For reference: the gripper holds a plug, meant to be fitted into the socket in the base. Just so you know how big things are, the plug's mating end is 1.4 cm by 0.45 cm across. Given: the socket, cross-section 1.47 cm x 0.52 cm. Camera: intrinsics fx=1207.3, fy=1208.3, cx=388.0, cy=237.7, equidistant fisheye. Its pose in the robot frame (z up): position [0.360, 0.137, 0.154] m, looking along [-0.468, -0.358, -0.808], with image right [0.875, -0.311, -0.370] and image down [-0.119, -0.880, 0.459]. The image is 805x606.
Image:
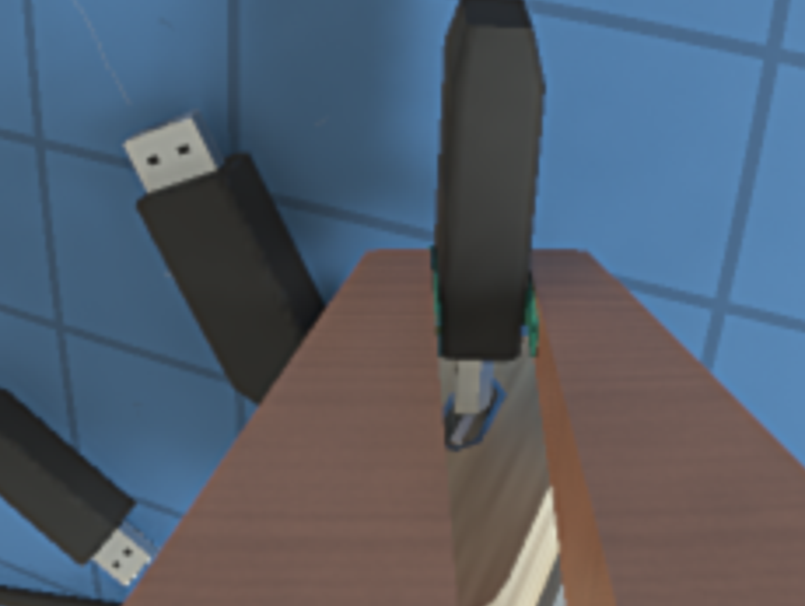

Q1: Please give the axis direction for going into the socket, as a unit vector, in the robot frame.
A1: [-0.33, -0.94, 0.00]
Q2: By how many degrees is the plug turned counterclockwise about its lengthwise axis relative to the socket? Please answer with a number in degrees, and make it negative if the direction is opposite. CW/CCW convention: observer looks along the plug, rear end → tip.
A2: 22
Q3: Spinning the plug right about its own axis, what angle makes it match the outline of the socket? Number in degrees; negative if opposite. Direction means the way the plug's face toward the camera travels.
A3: -22
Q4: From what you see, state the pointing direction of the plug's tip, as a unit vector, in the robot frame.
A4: [-0.35, -0.94, 0.04]
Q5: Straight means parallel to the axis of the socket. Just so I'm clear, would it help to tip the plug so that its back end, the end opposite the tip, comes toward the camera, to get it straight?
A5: Yes
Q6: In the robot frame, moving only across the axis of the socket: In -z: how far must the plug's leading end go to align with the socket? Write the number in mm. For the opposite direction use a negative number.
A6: 0
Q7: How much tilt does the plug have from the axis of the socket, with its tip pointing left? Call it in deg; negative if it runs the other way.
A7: 1
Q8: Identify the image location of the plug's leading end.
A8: x=469, y=383
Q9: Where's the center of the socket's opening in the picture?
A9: x=469, y=412
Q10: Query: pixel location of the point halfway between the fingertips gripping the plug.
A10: x=476, y=261
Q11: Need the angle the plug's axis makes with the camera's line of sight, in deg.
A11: 56°
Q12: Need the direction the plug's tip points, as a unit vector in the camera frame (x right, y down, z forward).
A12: [-0.03, 0.89, 0.46]
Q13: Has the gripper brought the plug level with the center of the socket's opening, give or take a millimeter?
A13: No
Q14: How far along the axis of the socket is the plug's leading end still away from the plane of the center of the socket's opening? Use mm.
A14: 5 mm
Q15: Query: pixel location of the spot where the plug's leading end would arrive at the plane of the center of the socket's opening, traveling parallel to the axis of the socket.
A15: x=468, y=412
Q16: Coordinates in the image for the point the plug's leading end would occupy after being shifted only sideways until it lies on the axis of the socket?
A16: x=470, y=383
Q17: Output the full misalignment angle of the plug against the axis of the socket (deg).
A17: 3°
